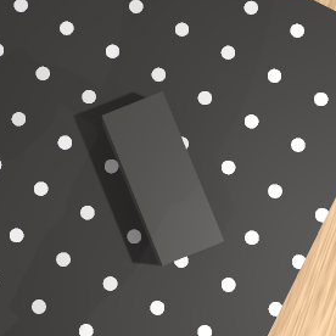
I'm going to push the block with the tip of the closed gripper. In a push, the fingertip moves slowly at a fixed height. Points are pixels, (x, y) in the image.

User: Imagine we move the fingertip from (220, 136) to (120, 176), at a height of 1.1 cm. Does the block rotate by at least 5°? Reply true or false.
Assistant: true
